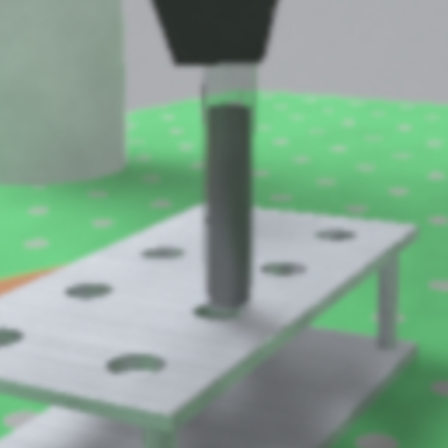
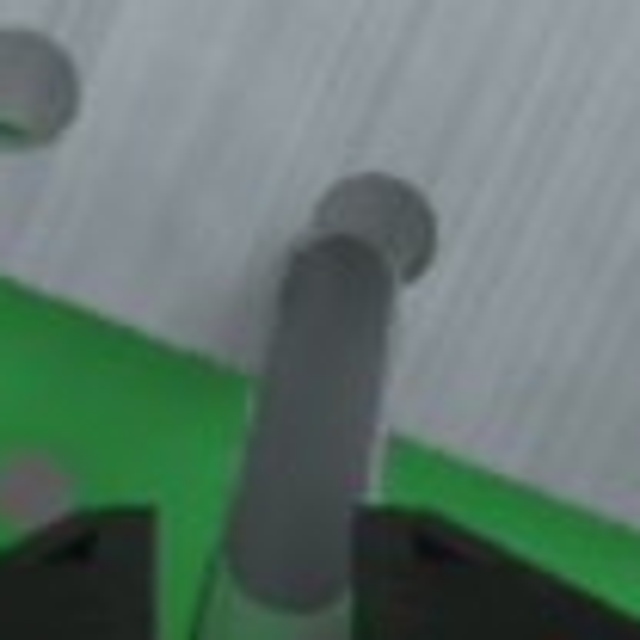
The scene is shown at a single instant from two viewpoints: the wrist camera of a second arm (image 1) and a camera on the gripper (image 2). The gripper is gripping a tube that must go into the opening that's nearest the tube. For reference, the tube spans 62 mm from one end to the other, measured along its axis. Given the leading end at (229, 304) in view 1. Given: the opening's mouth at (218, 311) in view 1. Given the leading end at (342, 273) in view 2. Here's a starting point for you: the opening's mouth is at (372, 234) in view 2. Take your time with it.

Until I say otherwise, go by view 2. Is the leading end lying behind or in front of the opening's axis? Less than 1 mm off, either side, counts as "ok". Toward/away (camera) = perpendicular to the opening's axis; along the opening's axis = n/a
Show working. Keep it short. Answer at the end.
View 2: leading end at (342, 273), opening at (372, 234)
View 1: leading end at (229, 304), opening at (218, 311)
Let g be the gap along the axis, d the offset away from view 2's camera, and s the offset to the right in view 2
s ≈ -2.2 mm
In view 2 it looks 2.6 mm out along the axis: 0.4 g + 0.92 d + 0.02 s = 2.6
In view 1 it looks 1.2 mm out along the axis: 0.95 g - 0.02 d + 0.33 s = 1.2
Solving: g = 2.1 mm, d = 2.0 mm
So: behind
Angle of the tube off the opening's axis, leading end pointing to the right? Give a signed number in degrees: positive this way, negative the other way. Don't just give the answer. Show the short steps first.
Leading end at (342, 273)
30 mm back along its center line: (299, 505)
If it were straight, that would be at (344, 494)
The difference has a component of 45.4 px to the left
At about 17.32 px/mm, that's 45.4 / 17.32 = 2.6 mm
Its tail end leans asin(2.6 / 30) = 5° that way, so its leading end points to the right
So: +5
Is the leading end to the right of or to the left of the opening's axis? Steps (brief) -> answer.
Leading end at (342, 273), opening at (372, 234)
Gap along the axis ≈ 2.0 mm
Pushed straight in, it lands at (342, 261)
Its miss has a component of 30.3 px to the left
Scale that way ≈ 13.84 px/mm
Offset = 30.3 / 13.84 = 2.2 mm
So: left
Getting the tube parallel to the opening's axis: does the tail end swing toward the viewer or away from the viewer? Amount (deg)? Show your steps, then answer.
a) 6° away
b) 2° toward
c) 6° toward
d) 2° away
Leading end at (342, 273)
30 mm back along its center line: (299, 505)
If it were straight, that would be at (344, 494)
The difference has a component of 12.3 px away from the viewer
At about 15.59 px/mm, that's 12.3 / 15.59 = 0.8 mm
Its tail end leans asin(0.8 / 30) = 2° that way, so its leading end points toward the viewer
So: b
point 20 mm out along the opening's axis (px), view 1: (216, 200)
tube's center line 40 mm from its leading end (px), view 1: (229, 78)
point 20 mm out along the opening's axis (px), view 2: (377, 364)
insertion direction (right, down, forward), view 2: [0.04, -0.24, 0.97]
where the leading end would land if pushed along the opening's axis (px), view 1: (229, 315)
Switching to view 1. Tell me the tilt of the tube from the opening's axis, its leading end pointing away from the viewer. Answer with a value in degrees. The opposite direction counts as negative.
+5
